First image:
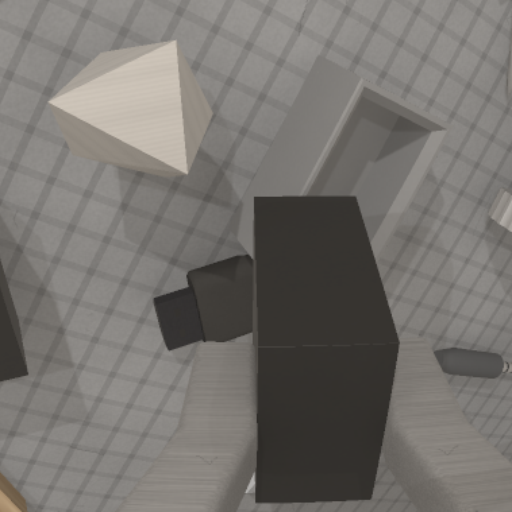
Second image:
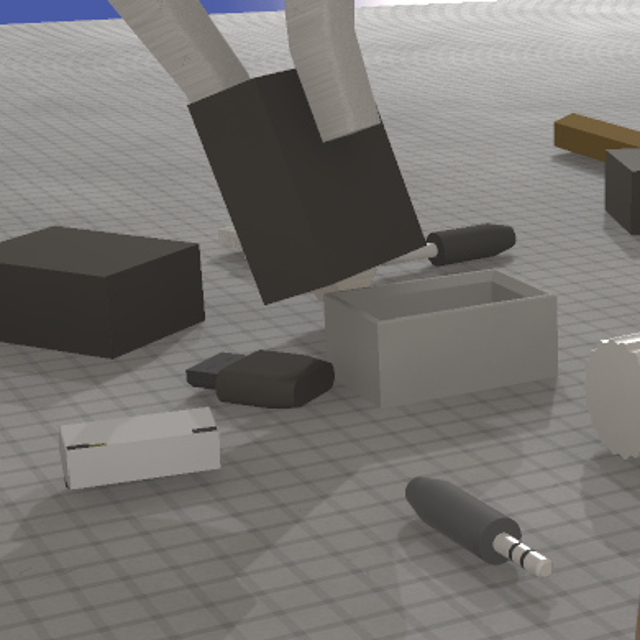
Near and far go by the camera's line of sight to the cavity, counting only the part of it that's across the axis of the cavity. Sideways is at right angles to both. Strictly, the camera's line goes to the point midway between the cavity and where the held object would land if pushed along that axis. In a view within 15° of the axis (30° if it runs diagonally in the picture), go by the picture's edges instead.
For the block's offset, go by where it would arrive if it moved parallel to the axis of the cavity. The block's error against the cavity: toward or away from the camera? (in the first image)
Toward

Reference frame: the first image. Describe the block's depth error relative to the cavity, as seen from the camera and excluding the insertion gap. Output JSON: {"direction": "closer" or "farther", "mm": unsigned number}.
{"direction": "closer", "mm": 1}

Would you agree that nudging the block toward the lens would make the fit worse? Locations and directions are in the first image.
Yes

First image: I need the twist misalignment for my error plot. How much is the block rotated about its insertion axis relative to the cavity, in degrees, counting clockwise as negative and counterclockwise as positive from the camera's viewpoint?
29°

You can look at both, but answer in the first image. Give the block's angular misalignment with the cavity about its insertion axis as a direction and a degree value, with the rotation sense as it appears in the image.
anticlockwise 29 deg

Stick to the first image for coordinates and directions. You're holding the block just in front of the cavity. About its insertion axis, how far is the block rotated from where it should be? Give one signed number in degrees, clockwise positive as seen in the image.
-29°

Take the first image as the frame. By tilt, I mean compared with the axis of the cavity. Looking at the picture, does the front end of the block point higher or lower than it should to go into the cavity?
higher

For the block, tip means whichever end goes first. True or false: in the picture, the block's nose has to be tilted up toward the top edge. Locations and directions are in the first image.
False

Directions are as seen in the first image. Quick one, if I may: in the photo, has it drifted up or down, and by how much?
Down, 20 mm

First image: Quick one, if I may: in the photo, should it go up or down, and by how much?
Up, 20 mm

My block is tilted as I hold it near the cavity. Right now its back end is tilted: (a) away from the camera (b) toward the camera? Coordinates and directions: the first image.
b

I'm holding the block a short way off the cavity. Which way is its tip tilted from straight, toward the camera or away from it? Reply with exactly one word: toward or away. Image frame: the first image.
away
